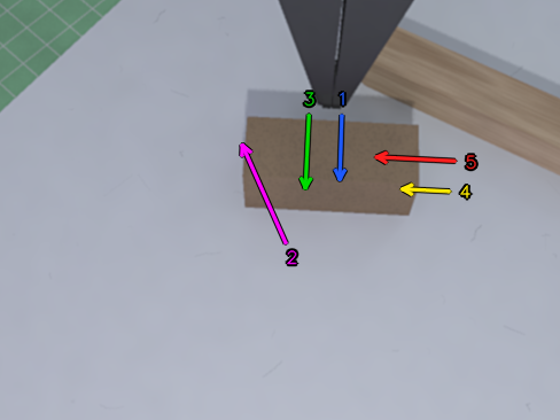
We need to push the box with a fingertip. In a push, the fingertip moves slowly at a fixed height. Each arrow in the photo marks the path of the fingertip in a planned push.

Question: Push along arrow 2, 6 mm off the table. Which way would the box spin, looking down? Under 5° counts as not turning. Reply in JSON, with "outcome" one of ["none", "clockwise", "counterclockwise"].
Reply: {"outcome": "clockwise"}
